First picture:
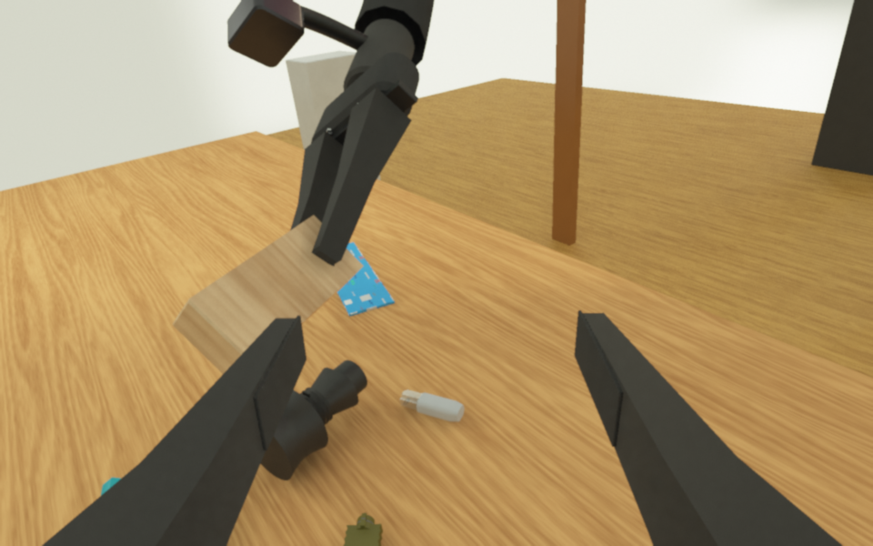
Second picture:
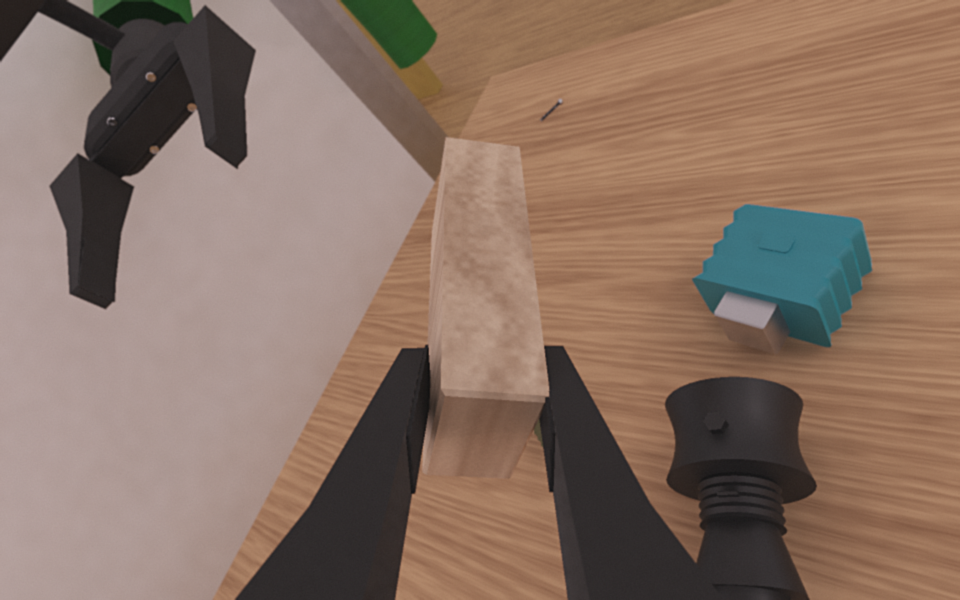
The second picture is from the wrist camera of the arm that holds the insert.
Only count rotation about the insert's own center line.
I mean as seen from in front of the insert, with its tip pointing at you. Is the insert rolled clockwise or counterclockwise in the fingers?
counterclockwise
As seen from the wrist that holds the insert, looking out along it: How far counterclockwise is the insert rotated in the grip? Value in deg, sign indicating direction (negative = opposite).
-11
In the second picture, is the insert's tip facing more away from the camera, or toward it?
away
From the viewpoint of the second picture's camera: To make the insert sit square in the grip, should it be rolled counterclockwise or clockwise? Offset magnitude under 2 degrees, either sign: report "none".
counterclockwise
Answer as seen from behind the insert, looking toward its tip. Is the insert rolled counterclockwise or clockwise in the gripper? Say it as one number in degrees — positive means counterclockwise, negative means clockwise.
-11
